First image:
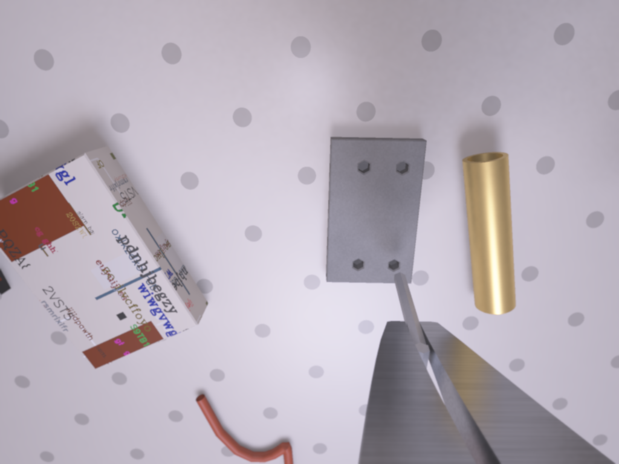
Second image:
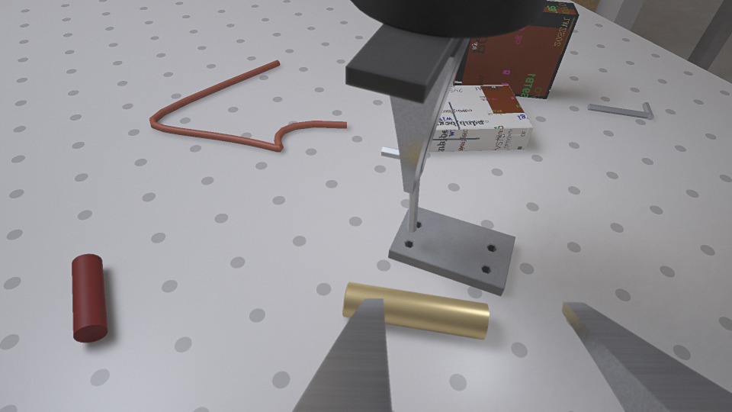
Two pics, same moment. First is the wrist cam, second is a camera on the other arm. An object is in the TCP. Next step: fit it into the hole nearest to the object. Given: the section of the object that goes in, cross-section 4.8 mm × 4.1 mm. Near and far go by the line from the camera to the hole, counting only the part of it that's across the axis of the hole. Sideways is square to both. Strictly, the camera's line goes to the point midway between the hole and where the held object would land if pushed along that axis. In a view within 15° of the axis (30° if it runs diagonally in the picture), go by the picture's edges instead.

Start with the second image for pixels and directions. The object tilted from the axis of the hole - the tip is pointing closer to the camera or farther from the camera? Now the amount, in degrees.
closer, 4°
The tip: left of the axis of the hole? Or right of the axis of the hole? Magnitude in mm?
0.0 mm
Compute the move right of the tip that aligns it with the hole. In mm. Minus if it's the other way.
0.0
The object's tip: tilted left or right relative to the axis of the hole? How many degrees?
right, 4°
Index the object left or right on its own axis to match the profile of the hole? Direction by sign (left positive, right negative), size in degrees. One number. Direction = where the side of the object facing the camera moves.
0
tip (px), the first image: (399, 276)
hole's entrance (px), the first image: (394, 265)
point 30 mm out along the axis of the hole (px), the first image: (409, 299)
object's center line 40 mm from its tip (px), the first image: (417, 343)
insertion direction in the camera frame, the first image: [0.01, -0.33, 0.94]
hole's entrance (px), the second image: (409, 243)
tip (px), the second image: (411, 229)
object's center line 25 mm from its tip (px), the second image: (414, 192)
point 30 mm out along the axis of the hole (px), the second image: (416, 204)
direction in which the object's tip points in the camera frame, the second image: [0.03, 0.74, 0.67]
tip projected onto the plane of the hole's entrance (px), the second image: (409, 243)
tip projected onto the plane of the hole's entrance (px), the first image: (394, 265)
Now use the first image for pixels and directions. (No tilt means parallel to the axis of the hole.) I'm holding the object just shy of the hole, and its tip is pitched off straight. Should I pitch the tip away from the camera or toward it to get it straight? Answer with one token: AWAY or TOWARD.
AWAY
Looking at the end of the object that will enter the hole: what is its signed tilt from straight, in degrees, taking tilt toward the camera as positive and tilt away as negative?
3°
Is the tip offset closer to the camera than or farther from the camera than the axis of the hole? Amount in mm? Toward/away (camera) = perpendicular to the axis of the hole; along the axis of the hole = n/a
0.0 mm
